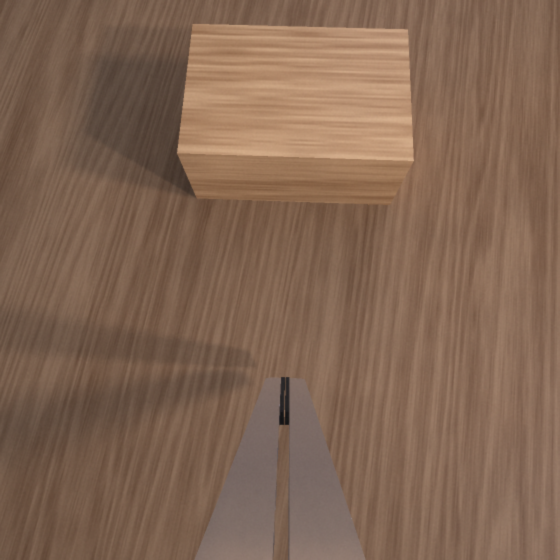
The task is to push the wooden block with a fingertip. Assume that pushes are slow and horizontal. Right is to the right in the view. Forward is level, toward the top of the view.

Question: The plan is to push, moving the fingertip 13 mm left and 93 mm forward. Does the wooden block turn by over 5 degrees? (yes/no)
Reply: yes
